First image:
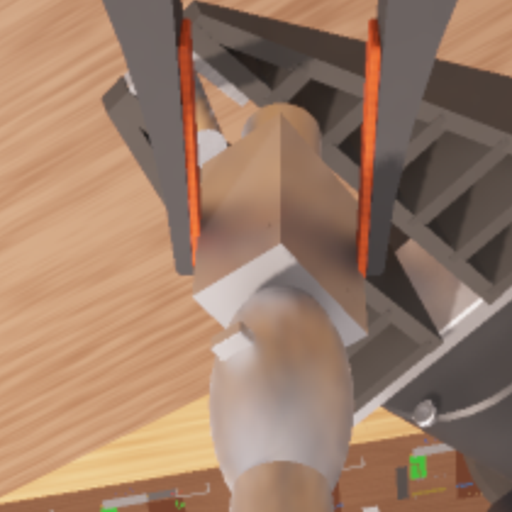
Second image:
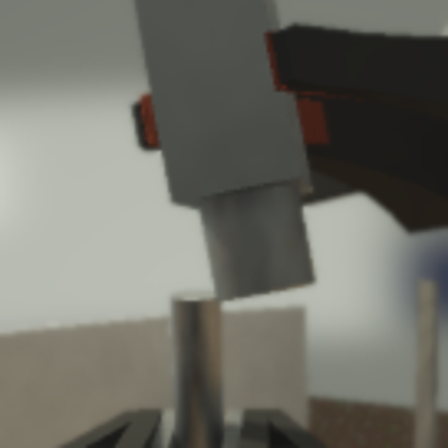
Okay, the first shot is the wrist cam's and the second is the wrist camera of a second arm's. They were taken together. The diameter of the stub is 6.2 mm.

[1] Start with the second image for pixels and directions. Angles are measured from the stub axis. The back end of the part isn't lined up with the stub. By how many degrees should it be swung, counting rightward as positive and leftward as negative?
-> +10.1°

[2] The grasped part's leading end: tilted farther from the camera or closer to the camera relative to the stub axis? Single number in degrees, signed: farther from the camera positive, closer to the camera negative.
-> -11.3

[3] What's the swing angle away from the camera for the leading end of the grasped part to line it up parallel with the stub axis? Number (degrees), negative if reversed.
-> 11.3

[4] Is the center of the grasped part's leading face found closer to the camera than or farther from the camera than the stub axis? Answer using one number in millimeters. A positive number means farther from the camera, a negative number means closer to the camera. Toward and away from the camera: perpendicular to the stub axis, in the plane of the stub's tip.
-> -6.9

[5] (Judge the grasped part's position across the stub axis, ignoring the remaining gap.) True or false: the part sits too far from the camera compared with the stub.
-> False
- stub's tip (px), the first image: (204, 149)
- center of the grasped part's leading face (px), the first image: (281, 137)
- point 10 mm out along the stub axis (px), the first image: (221, 191)
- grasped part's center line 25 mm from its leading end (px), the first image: (281, 250)
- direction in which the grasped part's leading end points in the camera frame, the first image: [0.00, -0.74, 0.67]
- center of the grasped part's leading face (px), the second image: (266, 293)
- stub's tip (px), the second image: (195, 294)
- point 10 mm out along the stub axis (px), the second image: (193, 211)
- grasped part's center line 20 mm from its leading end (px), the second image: (233, 117)
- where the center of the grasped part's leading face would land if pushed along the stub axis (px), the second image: (266, 306)
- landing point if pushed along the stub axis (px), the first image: (278, 131)
